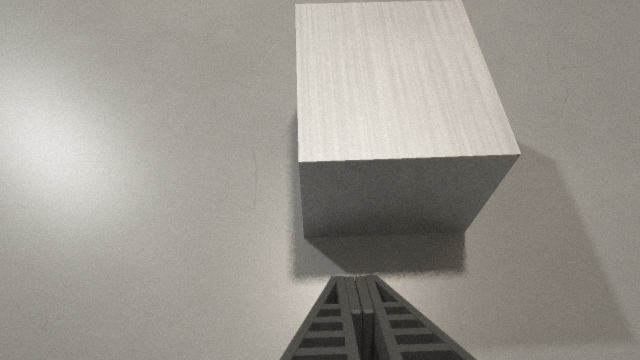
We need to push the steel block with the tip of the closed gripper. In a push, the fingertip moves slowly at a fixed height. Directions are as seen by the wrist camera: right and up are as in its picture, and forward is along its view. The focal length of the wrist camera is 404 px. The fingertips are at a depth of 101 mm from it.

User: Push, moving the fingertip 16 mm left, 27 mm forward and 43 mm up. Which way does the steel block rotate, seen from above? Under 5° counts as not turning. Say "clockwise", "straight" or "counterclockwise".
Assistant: clockwise

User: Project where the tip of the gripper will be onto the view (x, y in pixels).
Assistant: (297, 140)

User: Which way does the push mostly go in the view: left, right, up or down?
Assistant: up

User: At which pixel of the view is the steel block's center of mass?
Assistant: (381, 120)
